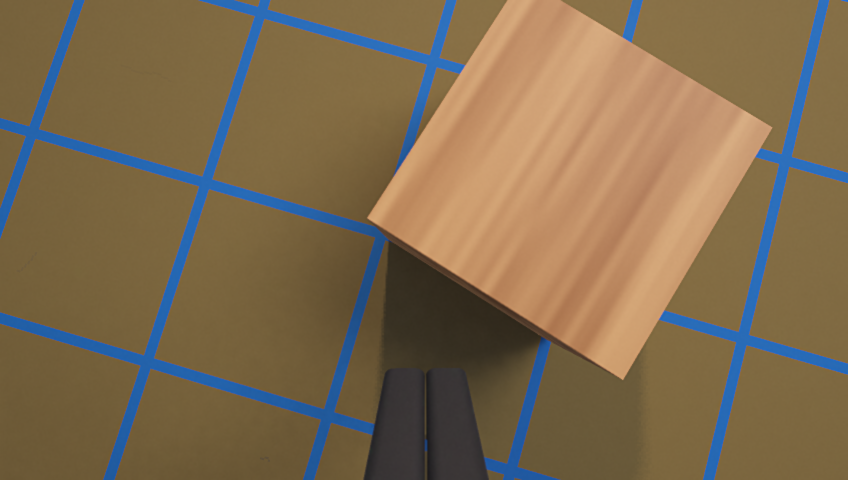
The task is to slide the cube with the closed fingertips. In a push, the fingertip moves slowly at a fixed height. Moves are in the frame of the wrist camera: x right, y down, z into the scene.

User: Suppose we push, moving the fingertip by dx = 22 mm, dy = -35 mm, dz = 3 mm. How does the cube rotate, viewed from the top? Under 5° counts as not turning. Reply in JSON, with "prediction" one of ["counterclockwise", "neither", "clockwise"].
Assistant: {"prediction": "neither"}

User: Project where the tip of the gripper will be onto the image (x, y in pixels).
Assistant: [527, 232]

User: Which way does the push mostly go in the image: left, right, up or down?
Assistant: up

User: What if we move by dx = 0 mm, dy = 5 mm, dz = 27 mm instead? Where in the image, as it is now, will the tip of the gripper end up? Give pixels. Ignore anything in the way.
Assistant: [425, 383]

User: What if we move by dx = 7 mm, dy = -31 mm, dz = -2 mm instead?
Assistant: [458, 254]
